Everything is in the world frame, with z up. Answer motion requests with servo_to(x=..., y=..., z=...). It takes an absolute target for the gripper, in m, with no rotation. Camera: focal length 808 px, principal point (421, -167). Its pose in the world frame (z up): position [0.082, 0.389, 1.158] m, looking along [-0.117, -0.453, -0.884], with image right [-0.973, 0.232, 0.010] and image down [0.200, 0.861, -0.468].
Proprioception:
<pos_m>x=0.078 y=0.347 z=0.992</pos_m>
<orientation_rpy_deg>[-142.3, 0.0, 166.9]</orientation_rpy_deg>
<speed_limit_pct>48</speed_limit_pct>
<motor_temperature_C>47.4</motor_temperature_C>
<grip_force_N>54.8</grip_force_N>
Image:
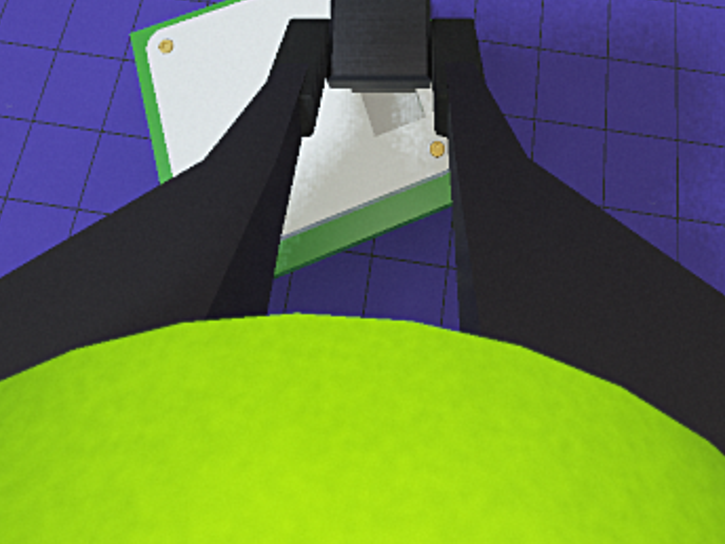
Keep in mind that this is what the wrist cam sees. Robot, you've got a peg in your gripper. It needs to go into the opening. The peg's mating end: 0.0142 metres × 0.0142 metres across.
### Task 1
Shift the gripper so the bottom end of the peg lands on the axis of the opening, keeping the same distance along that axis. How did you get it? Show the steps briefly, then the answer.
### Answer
Now at x=0.078 y=0.347 z=0.992
Move by x=0.000 y=0.001 z=0.000
x: 0.078 + 0.000 = 0.078
y: 0.347 + 0.001 = 0.348
z: 0.992 + 0.000 = 0.992
So: servo_to(x=0.078, y=0.348, z=0.992)
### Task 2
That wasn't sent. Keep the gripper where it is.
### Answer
servo_to(x=0.078, y=0.347, z=0.992)
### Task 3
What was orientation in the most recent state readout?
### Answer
[-142.3, 0.0, 166.9]
